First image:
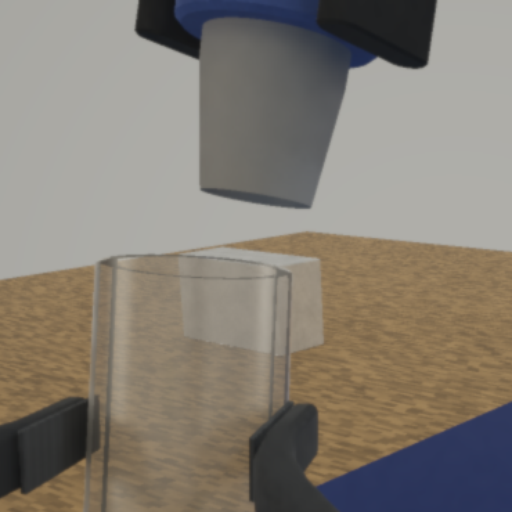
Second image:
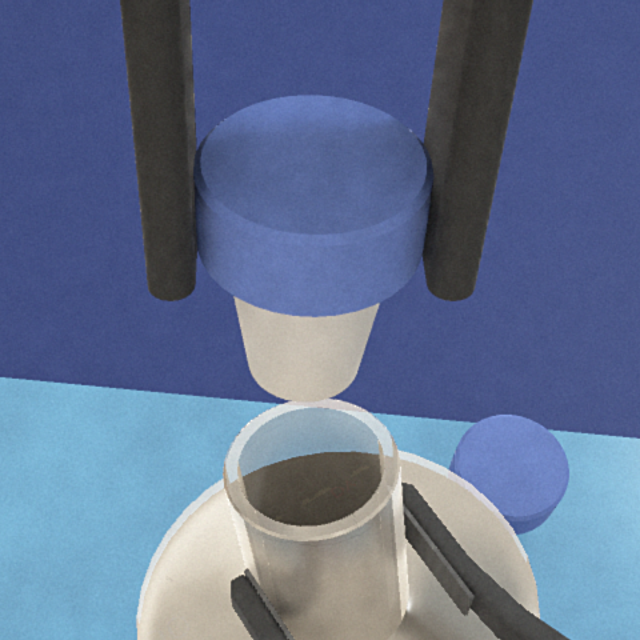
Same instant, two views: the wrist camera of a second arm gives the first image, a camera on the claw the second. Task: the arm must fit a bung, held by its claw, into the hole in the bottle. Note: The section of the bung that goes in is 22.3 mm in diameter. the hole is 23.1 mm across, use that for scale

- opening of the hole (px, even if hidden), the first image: (196, 267)
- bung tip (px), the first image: (256, 198)
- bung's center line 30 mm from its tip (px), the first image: (283, 4)
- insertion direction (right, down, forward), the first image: [-0.03, 1.00, -0.05]
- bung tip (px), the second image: (303, 360)
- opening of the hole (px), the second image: (310, 464)
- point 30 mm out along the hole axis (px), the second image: (288, 331)
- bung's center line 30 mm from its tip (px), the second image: (310, 209)
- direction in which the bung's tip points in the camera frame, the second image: [0.00, 0.68, 0.74]
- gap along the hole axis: 12.1 mm
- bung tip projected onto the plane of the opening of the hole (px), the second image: (311, 409)
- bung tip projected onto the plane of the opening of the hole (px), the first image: (253, 276)
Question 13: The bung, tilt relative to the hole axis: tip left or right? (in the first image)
left
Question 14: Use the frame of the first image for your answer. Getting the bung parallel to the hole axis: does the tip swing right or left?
right
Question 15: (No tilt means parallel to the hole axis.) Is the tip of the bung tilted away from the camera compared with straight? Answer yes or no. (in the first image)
yes
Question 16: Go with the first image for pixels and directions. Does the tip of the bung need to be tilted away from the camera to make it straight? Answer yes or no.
no
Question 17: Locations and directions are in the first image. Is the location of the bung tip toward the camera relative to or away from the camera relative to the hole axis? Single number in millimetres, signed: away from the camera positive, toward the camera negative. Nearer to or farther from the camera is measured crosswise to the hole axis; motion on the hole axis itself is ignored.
+7.3
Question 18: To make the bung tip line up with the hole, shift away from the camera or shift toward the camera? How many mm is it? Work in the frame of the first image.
toward, 7.3 mm
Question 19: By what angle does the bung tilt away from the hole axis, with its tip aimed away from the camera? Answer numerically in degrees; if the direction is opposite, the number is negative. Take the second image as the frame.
+1
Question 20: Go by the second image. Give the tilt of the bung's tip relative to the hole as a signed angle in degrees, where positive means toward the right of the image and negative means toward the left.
-8°
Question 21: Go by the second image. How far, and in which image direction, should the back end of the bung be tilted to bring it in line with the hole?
8° to the left
